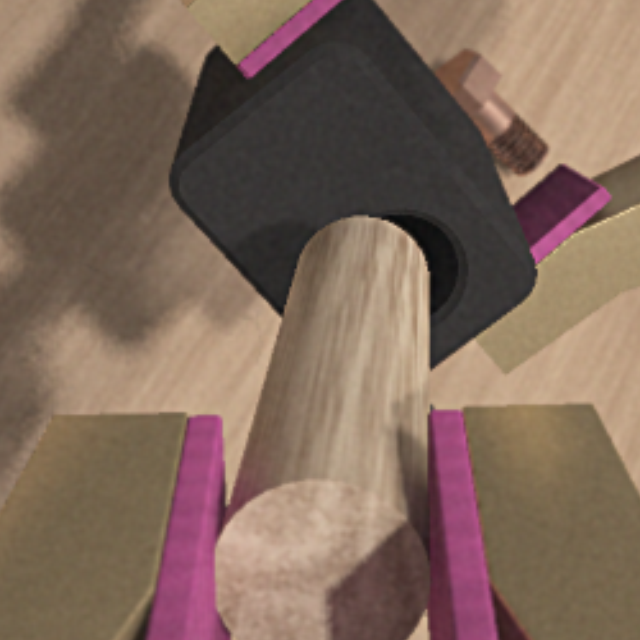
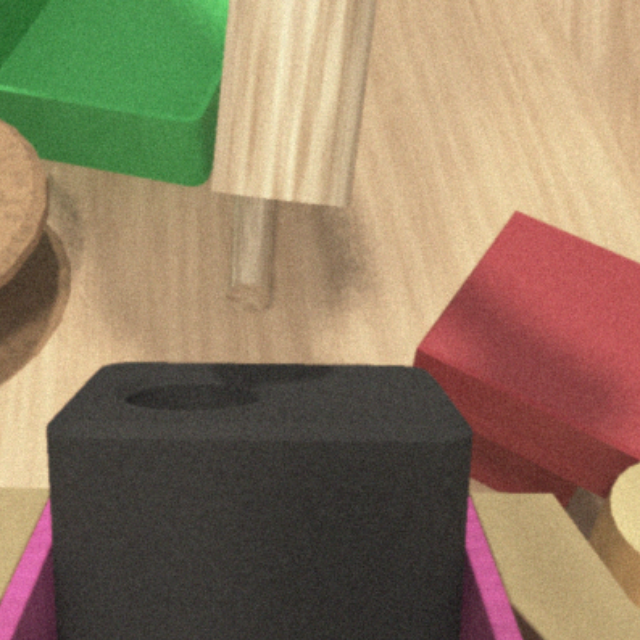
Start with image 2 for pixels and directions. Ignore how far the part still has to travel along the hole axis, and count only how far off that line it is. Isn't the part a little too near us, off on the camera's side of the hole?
Yes

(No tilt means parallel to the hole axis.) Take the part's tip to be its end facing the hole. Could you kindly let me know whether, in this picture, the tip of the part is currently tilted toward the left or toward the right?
The tip is tilted toward the left.

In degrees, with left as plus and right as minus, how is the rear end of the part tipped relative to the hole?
-6°

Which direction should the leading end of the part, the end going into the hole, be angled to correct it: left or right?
right

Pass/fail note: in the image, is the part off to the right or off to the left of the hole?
Off to the right

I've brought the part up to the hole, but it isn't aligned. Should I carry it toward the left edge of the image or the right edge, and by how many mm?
The left edge, 9 mm

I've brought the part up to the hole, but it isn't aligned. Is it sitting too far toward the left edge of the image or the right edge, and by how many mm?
The right edge, 9 mm
